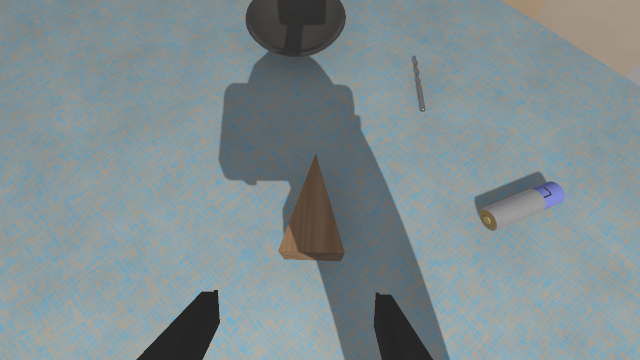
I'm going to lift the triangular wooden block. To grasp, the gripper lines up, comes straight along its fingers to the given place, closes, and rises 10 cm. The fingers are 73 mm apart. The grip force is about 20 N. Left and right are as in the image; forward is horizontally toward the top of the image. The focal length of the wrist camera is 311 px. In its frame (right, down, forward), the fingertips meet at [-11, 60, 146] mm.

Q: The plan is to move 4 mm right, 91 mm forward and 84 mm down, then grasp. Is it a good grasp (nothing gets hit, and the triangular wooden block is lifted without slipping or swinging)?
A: Yes
